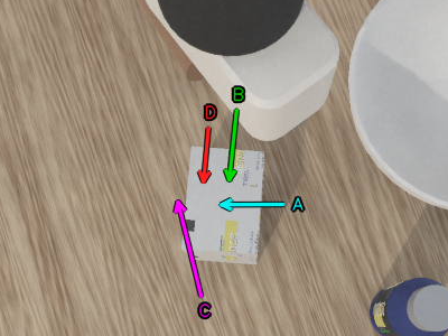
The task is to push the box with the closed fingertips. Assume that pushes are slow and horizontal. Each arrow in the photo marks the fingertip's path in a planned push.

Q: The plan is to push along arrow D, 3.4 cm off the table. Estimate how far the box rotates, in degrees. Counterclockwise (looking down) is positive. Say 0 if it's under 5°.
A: 21
